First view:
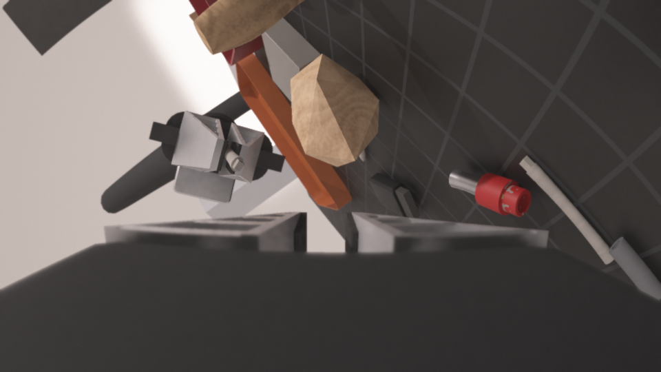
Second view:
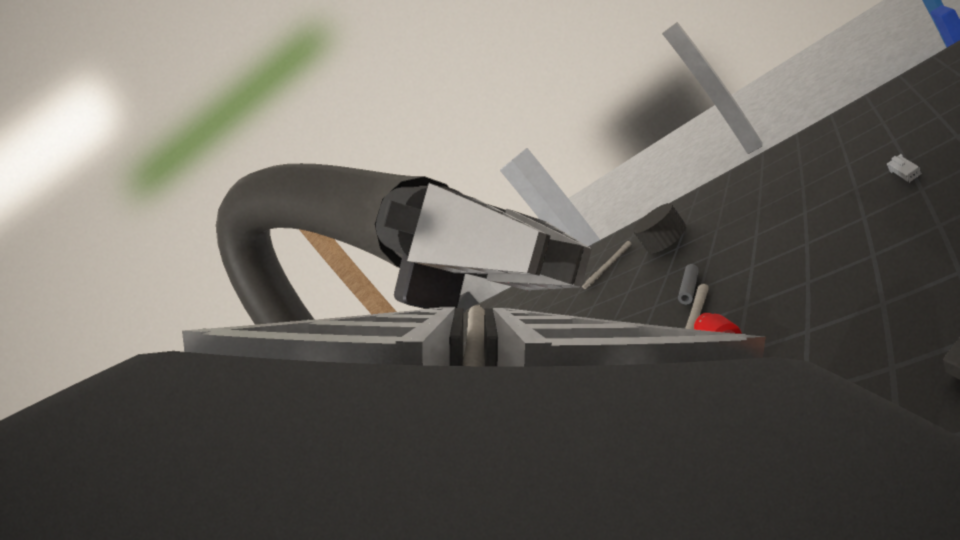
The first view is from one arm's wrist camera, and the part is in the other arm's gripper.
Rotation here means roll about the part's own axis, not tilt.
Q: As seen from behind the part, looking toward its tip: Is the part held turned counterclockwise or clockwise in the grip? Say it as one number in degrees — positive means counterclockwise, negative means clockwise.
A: 16.6
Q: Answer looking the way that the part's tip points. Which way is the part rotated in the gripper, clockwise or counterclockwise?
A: counterclockwise
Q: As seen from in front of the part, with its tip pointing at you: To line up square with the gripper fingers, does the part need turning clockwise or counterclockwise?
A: counterclockwise
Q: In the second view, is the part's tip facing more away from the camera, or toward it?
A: away
